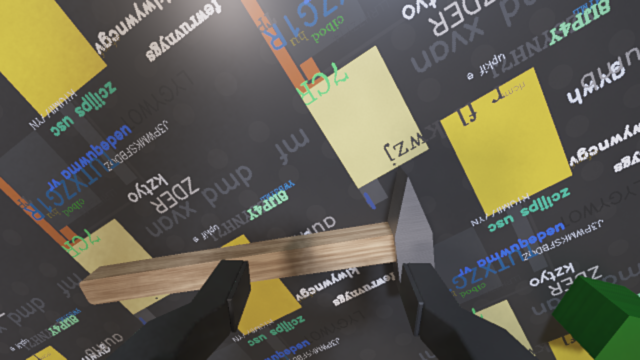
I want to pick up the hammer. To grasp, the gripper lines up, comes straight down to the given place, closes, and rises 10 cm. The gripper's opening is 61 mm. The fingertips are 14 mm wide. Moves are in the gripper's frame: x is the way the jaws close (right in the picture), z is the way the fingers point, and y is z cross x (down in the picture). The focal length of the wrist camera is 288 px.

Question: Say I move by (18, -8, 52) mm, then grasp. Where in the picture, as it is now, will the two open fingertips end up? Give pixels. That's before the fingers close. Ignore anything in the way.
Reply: (303, 204) and (412, 205)

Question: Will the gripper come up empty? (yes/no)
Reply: yes

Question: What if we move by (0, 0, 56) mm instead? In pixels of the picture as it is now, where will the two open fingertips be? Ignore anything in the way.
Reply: (273, 213) and (377, 215)

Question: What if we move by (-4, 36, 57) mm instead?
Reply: (270, 264) and (366, 265)

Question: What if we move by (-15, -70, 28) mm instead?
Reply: (217, 93) and (363, 93)
